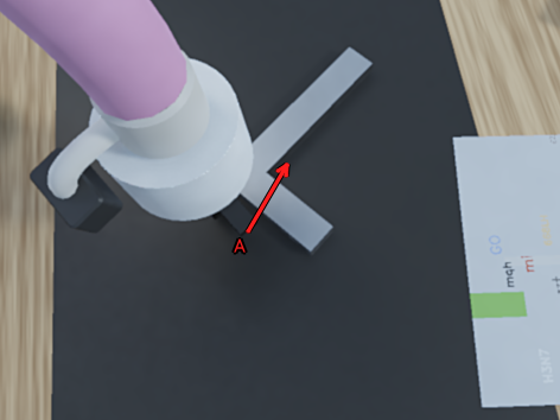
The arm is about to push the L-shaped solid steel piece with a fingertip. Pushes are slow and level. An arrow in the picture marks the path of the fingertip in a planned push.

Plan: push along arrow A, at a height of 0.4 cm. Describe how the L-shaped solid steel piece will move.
It slides along with almost no turn.
